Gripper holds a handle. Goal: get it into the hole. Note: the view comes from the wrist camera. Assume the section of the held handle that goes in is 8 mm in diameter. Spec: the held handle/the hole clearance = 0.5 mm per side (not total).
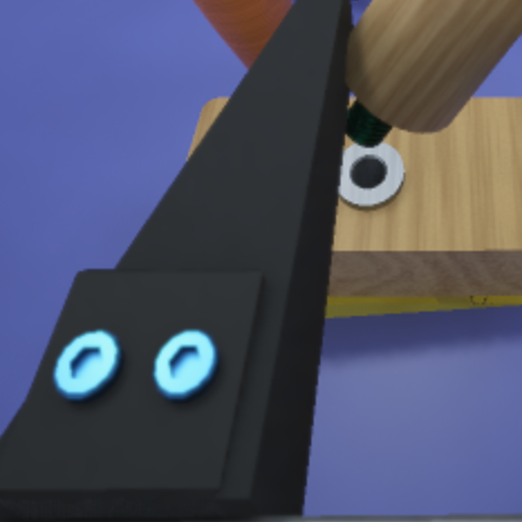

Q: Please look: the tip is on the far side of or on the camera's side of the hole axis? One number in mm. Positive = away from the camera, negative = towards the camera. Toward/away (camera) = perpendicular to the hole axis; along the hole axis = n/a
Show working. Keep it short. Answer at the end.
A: Tip at [362, 129], hole at [368, 171]
Gap along the axis ≈ 68.4 mm
Pushed straight in, it lands at [383, 294]
Its miss has a component of 123.7 px towards the camera
Scale that way ≈ 3.85 px/mm
Offset = 123.7 / 3.85 = 32.1 mm
So: -32.1

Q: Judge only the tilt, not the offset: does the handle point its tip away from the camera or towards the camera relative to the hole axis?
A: towards

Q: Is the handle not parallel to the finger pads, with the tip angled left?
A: yes

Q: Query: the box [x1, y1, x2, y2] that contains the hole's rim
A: [351, 156, 385, 187]

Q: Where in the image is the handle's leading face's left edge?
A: [341, 125]

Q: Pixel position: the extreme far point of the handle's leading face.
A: [359, 111]

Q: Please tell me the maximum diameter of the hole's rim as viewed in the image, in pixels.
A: 34

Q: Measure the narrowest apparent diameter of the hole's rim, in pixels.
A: 30

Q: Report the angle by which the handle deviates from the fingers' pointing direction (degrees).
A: 98

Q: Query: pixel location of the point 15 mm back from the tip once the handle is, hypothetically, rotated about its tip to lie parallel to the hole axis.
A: [355, 74]
